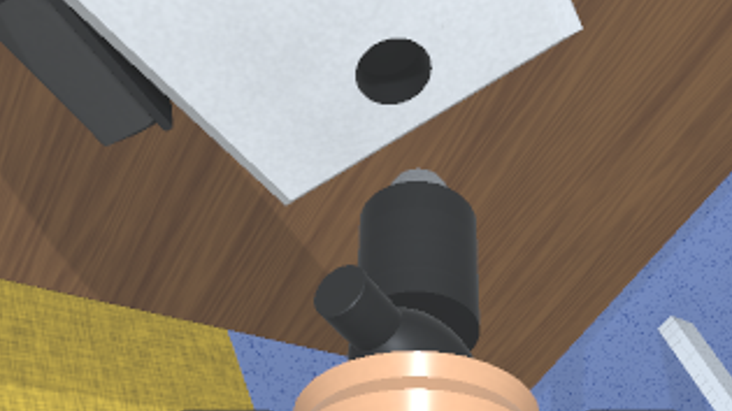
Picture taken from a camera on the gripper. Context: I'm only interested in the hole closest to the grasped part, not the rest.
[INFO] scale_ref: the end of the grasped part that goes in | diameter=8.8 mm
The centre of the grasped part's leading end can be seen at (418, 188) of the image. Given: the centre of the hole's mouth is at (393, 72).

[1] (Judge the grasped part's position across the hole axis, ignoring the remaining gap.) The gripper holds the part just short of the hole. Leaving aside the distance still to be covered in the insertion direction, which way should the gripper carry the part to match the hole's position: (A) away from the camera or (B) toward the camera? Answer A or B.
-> B
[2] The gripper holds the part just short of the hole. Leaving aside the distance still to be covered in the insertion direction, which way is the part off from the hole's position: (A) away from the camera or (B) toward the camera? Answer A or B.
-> A
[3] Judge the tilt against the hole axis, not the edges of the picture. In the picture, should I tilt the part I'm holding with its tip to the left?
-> Yes
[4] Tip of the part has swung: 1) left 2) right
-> 2
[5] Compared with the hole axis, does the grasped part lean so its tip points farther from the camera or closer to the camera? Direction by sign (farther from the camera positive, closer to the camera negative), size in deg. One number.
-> +2
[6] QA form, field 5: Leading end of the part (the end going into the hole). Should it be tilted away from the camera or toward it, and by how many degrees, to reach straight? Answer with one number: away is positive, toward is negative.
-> -2°
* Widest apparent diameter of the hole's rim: 78 px
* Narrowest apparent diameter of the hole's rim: 65 px
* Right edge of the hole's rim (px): (431, 61)
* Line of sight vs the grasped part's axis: 45°
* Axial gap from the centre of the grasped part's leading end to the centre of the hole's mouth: 17.2 mm
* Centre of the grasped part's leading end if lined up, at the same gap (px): (421, 179)
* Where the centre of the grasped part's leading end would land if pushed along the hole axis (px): (391, 82)
